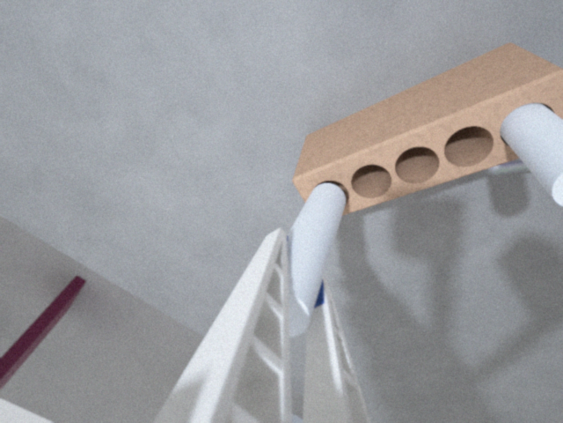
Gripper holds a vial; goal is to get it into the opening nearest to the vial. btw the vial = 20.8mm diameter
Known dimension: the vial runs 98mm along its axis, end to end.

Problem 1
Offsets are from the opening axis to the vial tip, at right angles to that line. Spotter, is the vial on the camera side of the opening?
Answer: Yes
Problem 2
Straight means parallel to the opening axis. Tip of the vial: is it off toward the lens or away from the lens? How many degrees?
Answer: Away from the lens, 10°
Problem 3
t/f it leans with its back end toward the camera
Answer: true
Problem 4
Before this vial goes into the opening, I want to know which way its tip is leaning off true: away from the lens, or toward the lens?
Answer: Away from the lens
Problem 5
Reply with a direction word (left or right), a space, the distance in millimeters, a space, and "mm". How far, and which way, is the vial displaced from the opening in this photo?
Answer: left 1.1 mm
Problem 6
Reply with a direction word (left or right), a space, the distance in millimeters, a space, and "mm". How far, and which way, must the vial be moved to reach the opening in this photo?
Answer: right 1.1 mm
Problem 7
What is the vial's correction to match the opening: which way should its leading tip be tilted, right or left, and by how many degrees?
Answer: Left, 6 degrees
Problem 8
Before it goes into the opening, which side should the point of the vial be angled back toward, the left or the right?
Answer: It should be angled back toward the left.
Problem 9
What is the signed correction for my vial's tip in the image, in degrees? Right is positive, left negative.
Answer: -6°
